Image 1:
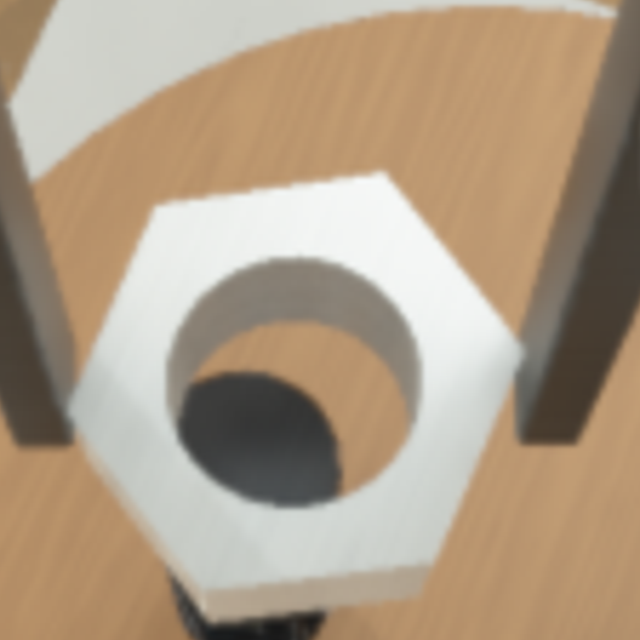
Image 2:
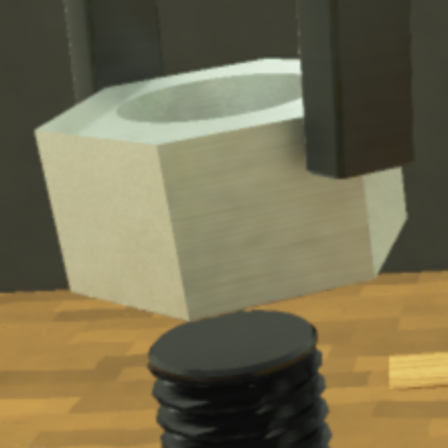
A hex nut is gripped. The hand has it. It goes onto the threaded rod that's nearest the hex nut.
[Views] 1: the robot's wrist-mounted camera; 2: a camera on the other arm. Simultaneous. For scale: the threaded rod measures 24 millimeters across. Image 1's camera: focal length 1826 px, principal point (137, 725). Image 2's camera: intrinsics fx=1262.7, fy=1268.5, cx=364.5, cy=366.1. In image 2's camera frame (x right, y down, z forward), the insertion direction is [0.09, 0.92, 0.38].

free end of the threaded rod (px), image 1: (240, 464)
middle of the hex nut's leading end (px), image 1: (292, 434)
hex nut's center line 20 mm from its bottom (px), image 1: (293, 382)
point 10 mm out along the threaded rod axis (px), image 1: (238, 440)
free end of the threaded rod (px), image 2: (232, 338)
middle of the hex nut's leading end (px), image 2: (244, 255)
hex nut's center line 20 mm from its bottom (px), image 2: (219, 99)
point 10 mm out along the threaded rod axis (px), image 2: (222, 267)
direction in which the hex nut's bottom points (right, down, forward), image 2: [0.12, 0.91, 0.40]
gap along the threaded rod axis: 13 mm
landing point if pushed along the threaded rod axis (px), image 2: (257, 348)
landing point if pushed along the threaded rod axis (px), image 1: (292, 466)
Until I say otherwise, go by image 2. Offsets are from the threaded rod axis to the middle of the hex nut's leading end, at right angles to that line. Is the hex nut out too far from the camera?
No
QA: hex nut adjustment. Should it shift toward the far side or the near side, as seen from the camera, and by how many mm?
Far side, 5 mm
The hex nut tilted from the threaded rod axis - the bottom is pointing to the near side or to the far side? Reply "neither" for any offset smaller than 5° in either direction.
neither
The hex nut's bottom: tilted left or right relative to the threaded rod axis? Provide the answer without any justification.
right
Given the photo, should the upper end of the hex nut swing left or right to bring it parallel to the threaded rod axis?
right
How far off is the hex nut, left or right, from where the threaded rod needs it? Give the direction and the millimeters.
3 mm right
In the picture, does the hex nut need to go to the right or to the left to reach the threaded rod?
It needs to go to the left.
